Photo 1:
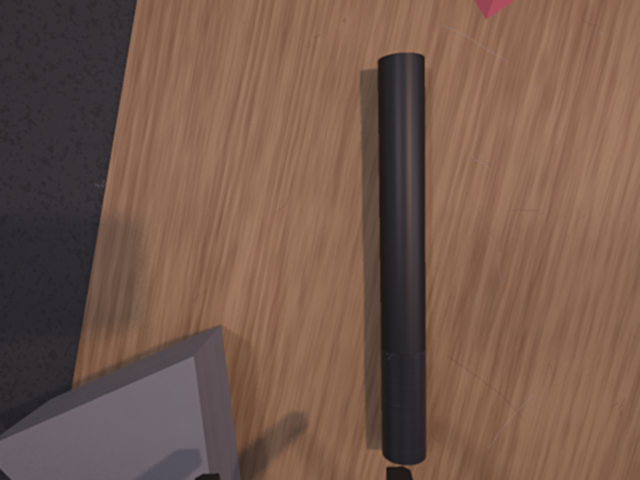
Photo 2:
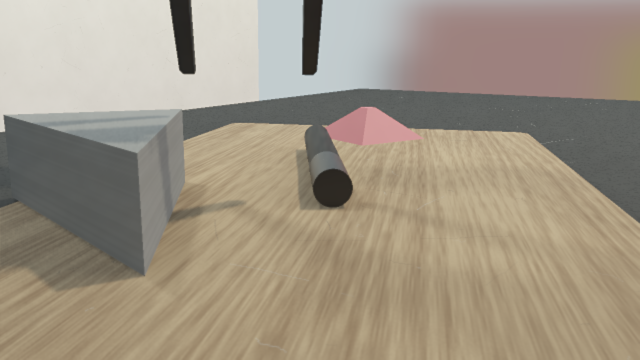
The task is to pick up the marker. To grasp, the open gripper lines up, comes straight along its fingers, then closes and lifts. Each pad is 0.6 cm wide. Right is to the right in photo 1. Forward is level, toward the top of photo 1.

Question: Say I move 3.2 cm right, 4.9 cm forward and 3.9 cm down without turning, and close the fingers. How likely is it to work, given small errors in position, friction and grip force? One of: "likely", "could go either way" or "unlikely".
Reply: could go either way

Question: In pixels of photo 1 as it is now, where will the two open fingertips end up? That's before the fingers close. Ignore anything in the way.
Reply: (338, 274) and (467, 268)

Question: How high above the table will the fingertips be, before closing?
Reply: 1.4 cm

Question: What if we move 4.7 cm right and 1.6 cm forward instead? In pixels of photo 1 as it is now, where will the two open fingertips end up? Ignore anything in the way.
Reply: (397, 423) and (567, 416)
